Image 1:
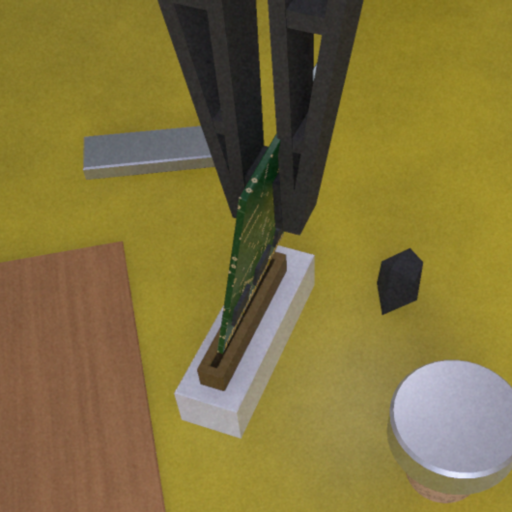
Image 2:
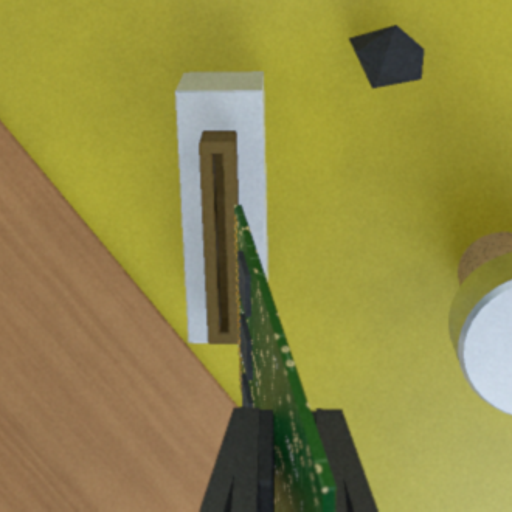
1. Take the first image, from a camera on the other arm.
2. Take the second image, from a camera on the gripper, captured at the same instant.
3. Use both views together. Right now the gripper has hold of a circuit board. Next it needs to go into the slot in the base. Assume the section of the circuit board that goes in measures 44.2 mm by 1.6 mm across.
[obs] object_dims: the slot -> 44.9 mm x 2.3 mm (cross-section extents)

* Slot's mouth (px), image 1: (244, 309)
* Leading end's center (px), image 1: (251, 290)
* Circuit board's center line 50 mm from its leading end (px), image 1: (275, 171)
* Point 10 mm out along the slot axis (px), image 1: (241, 287)
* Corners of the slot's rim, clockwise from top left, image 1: (268, 256), (275, 258), (217, 367), (209, 365)
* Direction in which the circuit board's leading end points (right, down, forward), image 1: [-0.21, 0.45, 0.86]
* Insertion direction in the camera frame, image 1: [-0.03, 0.58, 0.82]
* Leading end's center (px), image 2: (240, 298)
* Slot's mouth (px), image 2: (220, 246)
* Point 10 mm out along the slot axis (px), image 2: (217, 271)
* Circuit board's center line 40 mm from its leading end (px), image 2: (283, 461)
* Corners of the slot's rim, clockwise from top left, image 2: (211, 154), (222, 154), (229, 333), (219, 333)
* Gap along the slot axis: 14.5 mm
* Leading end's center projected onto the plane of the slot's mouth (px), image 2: (243, 261)
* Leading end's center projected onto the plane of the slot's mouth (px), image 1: (255, 322)
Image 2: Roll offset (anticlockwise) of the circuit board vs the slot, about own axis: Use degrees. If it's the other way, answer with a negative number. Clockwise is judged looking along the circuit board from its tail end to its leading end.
0
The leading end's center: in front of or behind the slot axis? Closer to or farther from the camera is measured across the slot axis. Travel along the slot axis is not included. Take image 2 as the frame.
Behind
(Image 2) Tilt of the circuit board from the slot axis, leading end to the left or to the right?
Left
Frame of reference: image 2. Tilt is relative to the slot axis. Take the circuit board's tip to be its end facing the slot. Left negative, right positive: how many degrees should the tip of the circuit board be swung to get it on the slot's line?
13°
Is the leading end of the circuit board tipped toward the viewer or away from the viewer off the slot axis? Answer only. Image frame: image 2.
Toward
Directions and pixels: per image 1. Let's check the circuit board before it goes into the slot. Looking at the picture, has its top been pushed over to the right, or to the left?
Right
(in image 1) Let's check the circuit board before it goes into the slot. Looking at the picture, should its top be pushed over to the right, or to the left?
Left
